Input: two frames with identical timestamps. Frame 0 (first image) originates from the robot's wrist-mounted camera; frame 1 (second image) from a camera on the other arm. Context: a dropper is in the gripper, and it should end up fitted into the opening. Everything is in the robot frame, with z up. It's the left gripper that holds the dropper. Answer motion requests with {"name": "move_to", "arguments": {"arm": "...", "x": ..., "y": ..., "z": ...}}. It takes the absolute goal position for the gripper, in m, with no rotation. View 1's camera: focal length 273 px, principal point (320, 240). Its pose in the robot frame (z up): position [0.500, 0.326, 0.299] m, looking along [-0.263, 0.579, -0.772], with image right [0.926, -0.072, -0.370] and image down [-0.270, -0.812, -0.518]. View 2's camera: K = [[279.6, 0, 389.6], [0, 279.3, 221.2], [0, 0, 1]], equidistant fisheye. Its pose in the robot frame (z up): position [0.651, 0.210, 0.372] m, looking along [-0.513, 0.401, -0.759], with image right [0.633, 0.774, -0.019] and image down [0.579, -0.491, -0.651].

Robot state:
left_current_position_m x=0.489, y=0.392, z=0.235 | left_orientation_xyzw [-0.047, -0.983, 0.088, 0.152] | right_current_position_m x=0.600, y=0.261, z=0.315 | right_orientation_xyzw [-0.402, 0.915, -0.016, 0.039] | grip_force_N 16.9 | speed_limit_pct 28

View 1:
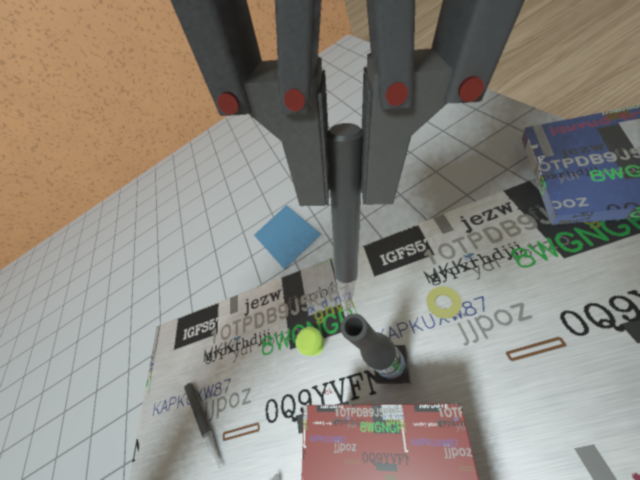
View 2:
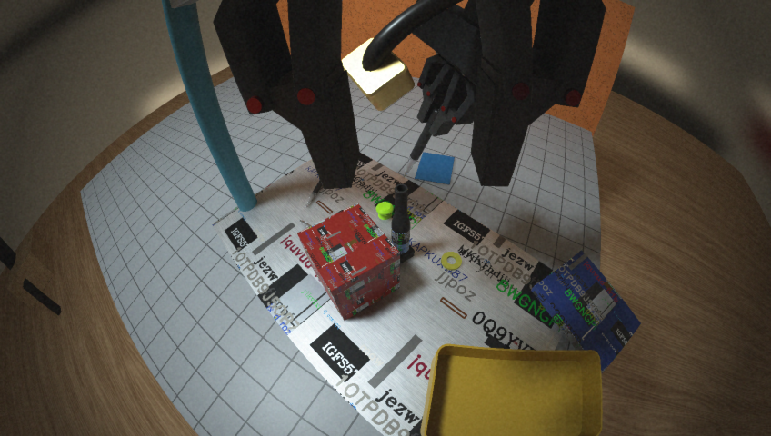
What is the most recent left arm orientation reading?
[-0.047, -0.983, 0.088, 0.152]
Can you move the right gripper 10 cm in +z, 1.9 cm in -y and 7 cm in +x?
{"name": "move_to", "arguments": {"arm": "right", "x": 0.670, "y": 0.242, "z": 0.415}}
